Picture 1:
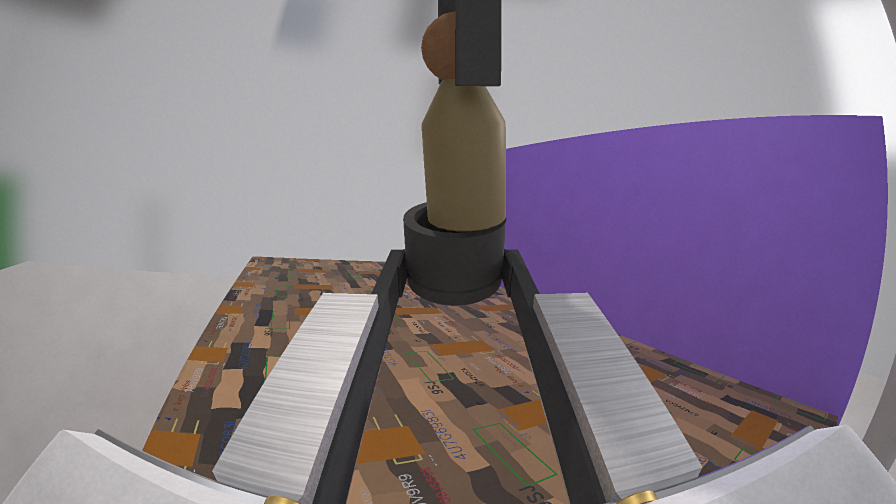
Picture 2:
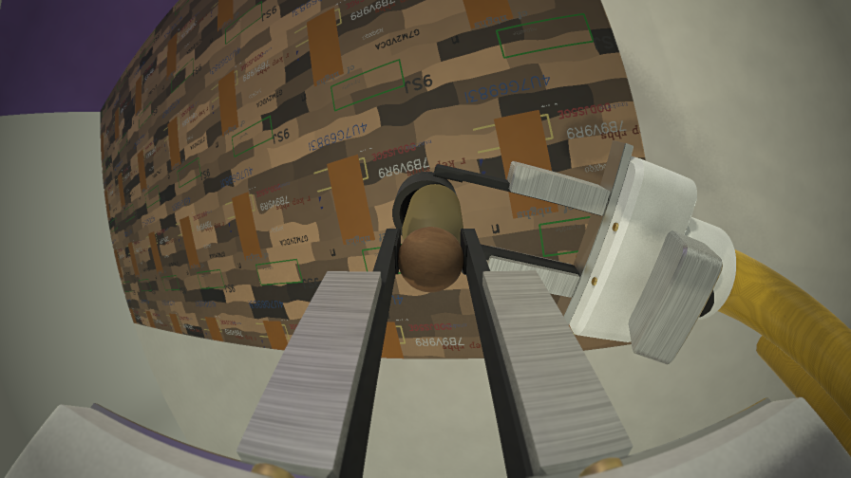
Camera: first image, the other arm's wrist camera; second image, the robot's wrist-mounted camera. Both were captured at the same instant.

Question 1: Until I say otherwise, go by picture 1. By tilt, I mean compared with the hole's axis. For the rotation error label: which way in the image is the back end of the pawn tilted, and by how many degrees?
Left, 3°
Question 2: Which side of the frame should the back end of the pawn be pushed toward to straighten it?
Right
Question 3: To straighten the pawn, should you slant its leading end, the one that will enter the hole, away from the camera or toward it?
away
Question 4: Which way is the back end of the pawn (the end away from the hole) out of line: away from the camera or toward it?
Away from the camera
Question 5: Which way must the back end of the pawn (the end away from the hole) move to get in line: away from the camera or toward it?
Toward it
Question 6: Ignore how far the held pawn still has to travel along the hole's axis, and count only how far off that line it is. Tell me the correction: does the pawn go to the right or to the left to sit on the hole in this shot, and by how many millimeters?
To the left, 4.1 millimeters
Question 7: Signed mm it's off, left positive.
-4.1 mm
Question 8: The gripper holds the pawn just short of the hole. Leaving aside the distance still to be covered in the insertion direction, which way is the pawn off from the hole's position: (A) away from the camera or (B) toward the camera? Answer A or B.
B
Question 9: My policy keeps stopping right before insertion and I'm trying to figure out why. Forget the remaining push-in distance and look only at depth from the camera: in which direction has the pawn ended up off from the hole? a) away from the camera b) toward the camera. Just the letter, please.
b
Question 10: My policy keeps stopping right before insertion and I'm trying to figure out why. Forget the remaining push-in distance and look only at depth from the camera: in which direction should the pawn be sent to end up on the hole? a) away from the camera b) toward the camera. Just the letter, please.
a
